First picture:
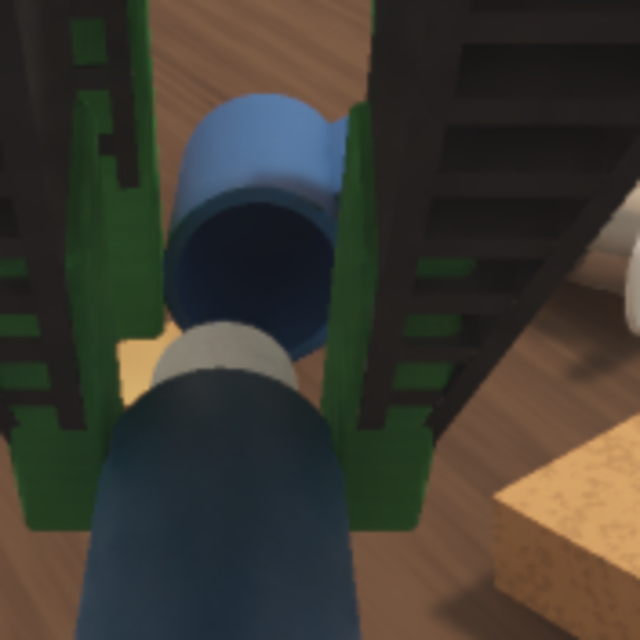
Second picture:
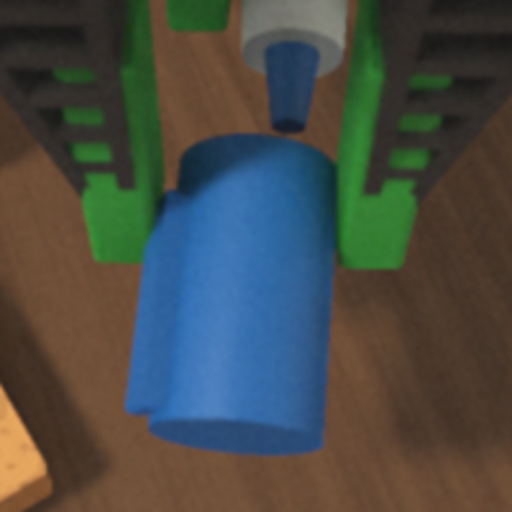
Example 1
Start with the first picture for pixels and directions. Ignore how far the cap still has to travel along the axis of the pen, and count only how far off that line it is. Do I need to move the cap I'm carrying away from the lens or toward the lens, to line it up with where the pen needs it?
I need to move it away from the lens.
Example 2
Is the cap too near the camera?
Yes
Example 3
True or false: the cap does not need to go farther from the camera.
False
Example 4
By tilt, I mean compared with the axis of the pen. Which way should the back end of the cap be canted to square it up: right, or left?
It should be canted left.
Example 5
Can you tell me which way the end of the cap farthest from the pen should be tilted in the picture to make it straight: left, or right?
Left
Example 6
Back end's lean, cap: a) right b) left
a
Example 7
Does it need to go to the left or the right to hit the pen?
left
